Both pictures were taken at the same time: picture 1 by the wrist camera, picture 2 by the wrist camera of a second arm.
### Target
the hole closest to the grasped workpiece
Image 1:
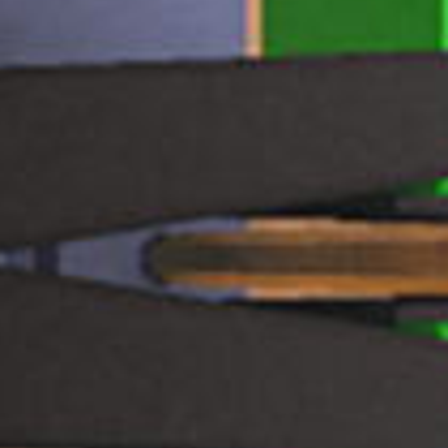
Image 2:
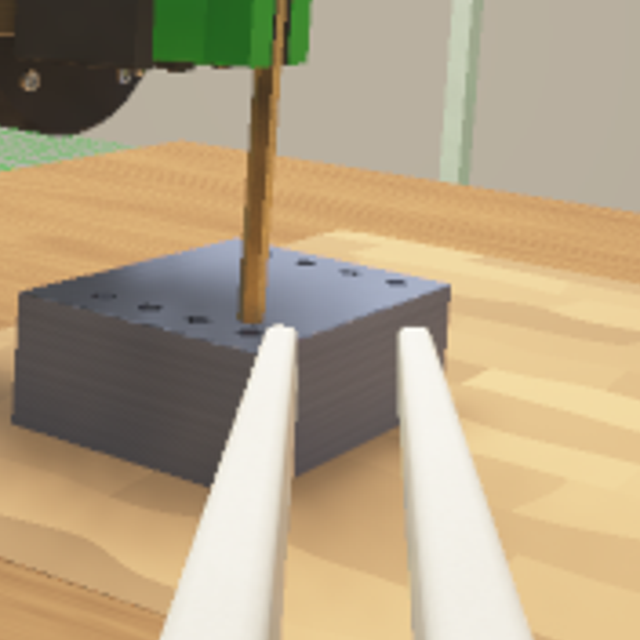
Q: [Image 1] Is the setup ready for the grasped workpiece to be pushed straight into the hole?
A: Yes. It's lined up and straight, so push it straight in.
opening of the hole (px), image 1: x=163, y=259
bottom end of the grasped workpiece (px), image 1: x=174, y=259
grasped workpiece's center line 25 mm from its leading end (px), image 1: x=288, y=259
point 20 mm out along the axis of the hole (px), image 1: x=249, y=259
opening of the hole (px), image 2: x=249, y=332
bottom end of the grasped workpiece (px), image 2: x=250, y=321
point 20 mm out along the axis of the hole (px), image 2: x=255, y=246
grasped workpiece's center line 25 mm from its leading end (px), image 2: x=257, y=213
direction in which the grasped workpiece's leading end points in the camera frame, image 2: [-0.07, 0.99, 0.08]
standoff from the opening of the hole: 3 mm
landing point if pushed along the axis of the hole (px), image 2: x=249, y=332
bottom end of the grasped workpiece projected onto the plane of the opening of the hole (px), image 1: x=163, y=259
